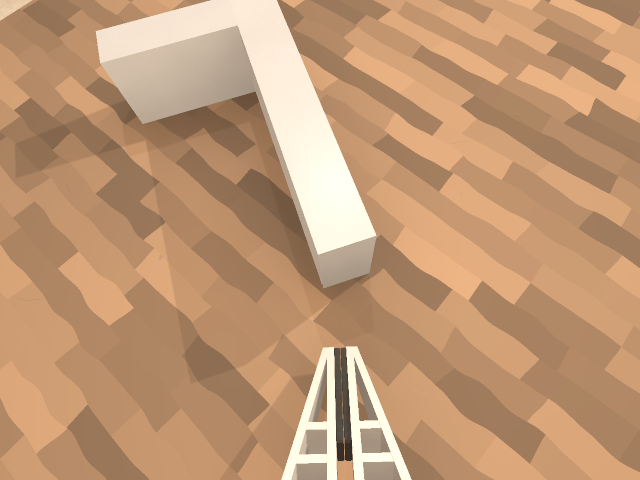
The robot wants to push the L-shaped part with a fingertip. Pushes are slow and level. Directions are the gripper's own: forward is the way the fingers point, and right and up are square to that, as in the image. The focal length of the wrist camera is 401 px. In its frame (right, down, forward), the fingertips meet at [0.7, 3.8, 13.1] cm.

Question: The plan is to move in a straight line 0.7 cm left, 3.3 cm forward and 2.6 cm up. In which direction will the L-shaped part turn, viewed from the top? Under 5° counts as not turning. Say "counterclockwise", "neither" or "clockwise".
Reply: neither
